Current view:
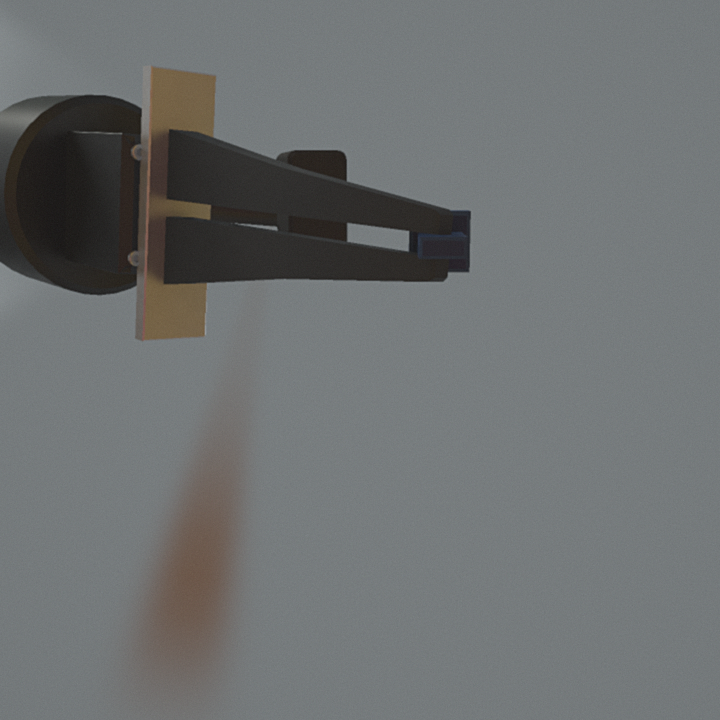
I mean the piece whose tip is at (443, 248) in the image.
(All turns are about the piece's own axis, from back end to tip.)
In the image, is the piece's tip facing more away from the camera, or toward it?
Toward
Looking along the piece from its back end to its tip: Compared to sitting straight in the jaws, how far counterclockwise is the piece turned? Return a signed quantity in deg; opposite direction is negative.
-4
